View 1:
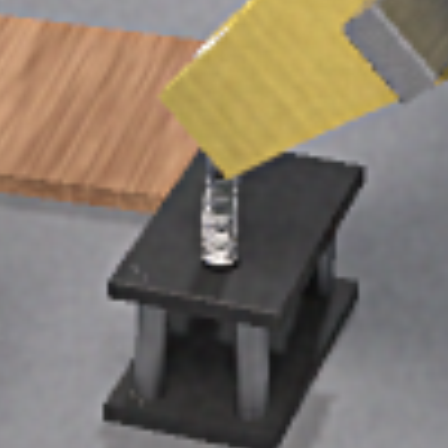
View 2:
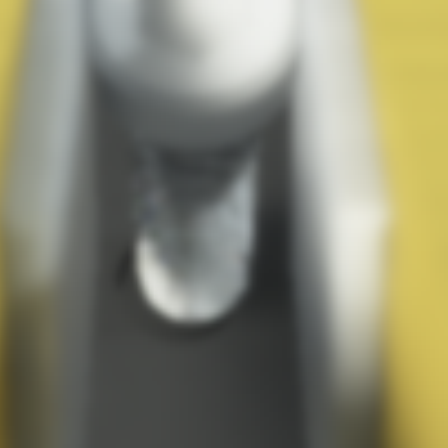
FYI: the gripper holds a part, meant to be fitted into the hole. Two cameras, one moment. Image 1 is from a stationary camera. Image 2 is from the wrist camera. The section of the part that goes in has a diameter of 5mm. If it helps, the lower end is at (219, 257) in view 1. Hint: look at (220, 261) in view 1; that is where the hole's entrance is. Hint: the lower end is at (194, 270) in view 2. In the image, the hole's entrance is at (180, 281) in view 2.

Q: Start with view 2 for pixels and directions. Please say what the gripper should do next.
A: Move the part 0.7 mm left. Then slide it straight in.
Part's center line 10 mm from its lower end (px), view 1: (221, 198)
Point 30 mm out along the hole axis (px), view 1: (227, 80)
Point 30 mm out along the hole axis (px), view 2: (173, 60)
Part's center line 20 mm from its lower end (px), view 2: (193, 135)
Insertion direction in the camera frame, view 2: [0.00, 0.34, 0.94]
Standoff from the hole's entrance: 0.2 mm
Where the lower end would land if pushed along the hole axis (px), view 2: (194, 271)
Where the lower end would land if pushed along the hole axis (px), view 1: (219, 258)

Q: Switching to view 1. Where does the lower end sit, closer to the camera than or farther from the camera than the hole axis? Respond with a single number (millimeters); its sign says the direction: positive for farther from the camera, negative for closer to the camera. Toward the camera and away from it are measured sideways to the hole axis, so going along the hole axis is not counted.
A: 0.8

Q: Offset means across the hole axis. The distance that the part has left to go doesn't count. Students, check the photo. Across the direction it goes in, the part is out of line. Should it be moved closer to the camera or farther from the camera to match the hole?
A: Closer
